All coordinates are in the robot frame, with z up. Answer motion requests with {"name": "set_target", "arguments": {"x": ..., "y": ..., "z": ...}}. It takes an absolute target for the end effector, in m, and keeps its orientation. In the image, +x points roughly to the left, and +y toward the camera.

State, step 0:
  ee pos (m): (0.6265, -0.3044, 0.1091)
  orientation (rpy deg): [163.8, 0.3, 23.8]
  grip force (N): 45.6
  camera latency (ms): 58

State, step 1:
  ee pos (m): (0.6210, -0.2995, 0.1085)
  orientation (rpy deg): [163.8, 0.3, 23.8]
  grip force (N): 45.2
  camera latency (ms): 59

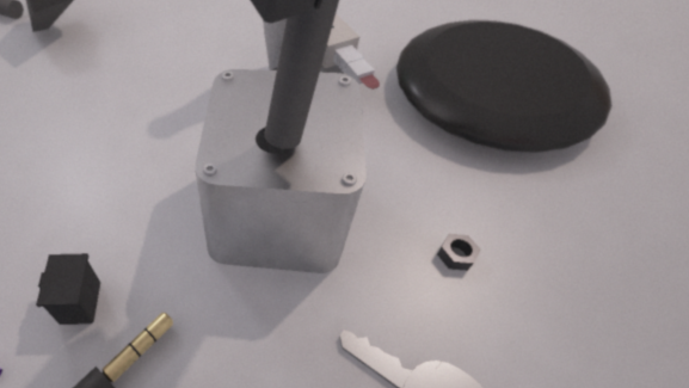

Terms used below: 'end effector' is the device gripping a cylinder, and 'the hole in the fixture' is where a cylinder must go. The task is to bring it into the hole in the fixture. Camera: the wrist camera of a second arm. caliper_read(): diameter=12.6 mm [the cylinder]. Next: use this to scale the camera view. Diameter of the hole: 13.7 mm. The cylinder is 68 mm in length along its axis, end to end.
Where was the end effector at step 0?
(0.6265, -0.3044, 0.1091)
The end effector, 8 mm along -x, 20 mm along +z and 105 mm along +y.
{"name": "set_target", "arguments": {"x": 0.6130, "y": -0.1945, "z": 0.1285}}
